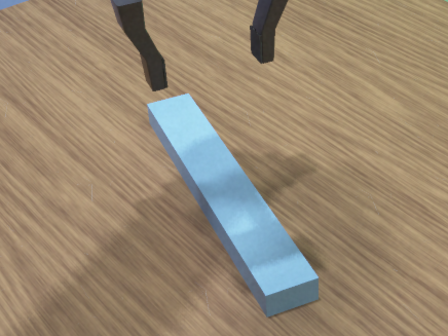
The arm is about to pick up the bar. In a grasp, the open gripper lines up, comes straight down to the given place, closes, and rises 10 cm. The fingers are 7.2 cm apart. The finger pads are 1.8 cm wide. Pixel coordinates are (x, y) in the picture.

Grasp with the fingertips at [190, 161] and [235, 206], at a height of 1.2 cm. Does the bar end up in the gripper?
No.
